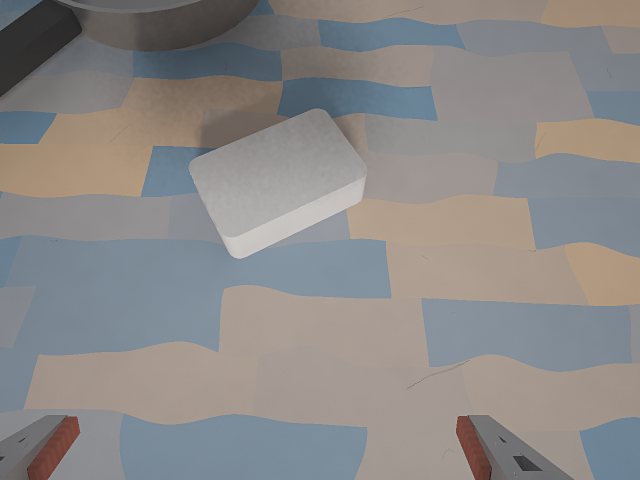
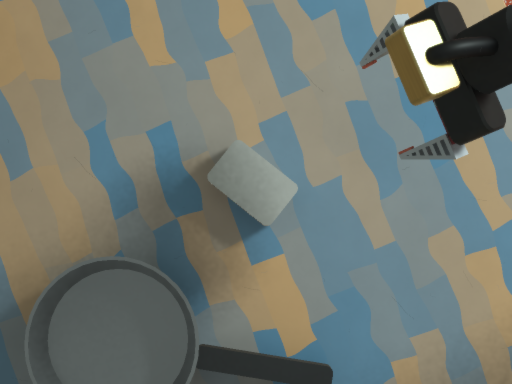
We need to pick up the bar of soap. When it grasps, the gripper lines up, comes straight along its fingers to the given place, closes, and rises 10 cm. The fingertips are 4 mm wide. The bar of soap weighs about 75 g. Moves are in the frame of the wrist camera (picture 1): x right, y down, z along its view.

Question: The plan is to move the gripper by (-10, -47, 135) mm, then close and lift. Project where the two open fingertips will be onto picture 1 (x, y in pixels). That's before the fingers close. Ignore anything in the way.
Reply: (201, 222) and (356, 223)

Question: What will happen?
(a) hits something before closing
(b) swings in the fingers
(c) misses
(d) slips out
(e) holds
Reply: d

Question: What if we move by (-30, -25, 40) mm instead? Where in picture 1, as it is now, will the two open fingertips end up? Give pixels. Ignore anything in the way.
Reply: (53, 285) and (317, 286)
